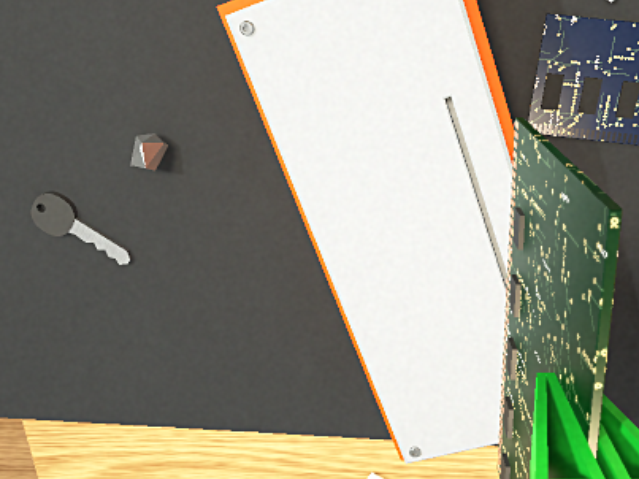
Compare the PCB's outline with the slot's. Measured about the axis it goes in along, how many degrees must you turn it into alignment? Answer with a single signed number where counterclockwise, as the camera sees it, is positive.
+18.7 degrees

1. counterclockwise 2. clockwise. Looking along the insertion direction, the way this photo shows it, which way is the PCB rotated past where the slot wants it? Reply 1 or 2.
2

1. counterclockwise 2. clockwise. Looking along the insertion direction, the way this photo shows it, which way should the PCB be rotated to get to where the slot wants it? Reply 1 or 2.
1

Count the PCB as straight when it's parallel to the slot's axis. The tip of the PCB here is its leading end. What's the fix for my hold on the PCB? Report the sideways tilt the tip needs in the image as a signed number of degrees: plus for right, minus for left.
5.7°

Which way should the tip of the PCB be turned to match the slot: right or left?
Right

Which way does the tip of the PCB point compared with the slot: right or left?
Left

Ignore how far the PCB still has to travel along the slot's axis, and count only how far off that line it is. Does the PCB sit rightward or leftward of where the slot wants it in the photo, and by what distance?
Rightward, 2.2 mm

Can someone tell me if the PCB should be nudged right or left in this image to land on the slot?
It should be nudged left.

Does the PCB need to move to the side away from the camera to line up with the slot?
Yes

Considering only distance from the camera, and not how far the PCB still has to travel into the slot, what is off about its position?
It is too close to the camera
